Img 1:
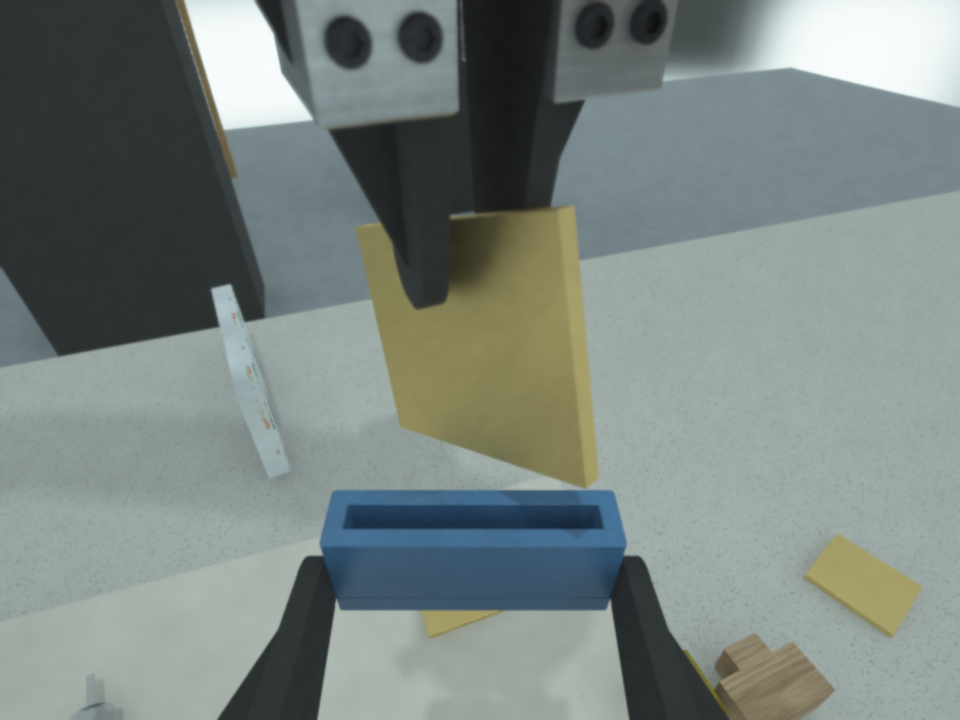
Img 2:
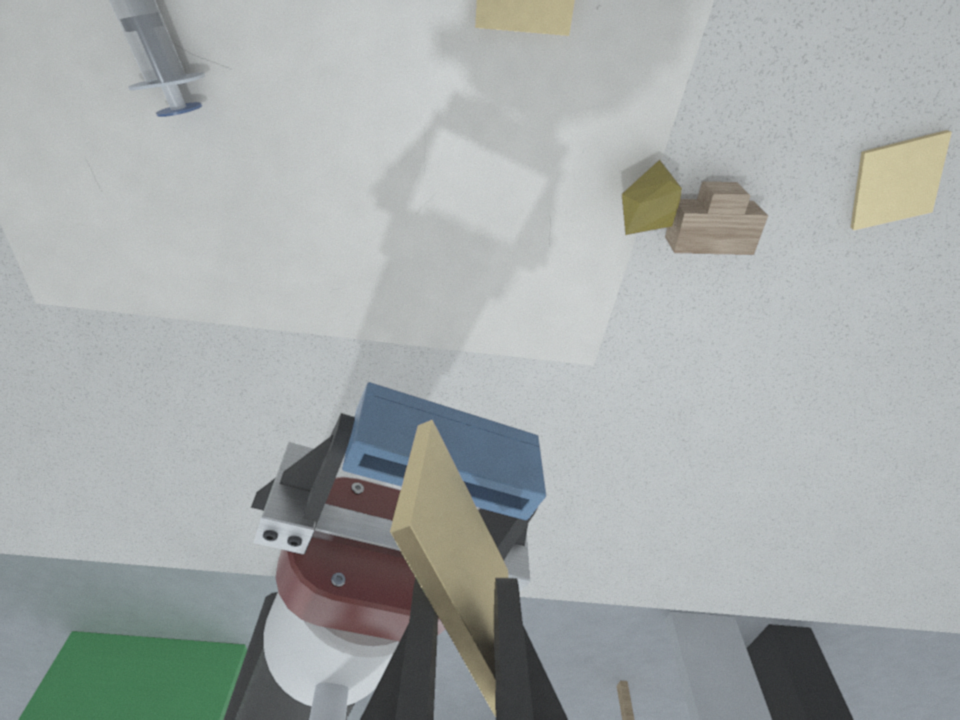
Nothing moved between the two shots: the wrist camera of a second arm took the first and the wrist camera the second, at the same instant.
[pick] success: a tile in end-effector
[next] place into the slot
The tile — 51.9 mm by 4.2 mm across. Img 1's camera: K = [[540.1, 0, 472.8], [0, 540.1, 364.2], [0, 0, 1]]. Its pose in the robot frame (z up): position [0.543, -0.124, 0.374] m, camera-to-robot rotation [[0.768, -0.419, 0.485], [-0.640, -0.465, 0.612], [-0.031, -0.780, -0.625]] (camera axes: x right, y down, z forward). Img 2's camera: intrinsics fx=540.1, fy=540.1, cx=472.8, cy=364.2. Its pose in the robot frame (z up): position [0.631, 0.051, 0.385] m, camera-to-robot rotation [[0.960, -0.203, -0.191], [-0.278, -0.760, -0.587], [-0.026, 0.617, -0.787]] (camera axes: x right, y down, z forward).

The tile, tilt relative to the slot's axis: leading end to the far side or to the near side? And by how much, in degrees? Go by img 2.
far side, 21°
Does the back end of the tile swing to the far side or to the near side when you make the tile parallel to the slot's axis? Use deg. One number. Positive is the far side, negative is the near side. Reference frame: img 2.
+21
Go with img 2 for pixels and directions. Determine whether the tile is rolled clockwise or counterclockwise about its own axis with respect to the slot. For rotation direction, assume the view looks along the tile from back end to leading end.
clockwise
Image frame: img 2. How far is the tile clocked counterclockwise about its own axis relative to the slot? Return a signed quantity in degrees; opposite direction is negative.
-42
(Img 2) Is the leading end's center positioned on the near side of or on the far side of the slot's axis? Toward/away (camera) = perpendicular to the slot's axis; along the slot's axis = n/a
near side
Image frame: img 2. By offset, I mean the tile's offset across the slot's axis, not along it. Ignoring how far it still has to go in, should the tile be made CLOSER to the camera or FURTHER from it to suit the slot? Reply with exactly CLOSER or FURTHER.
FURTHER
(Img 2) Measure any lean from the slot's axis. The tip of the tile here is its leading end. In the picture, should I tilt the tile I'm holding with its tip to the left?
Yes
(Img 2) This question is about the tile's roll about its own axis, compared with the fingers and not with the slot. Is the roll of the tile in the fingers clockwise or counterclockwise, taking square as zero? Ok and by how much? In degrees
counterclockwise, 25°
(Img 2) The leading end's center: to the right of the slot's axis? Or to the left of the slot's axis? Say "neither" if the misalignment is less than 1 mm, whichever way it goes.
right
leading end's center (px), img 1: (485, 449)
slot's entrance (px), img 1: (473, 515)
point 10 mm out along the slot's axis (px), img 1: (473, 485)
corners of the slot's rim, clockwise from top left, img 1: (347, 504), (598, 504), (604, 528), (342, 528)
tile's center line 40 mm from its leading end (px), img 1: (452, 258)
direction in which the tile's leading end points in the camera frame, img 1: [0.16, 0.93, 0.33]
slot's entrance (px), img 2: (446, 484)
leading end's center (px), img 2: (465, 500)
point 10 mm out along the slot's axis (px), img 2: (445, 511)
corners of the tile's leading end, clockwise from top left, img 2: (418, 425), (432, 419), (508, 569), (494, 574)
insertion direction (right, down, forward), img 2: [0.00, -0.63, 0.78]
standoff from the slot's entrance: 11.2 mm
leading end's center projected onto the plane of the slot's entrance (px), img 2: (465, 469)
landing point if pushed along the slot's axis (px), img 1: (484, 484)
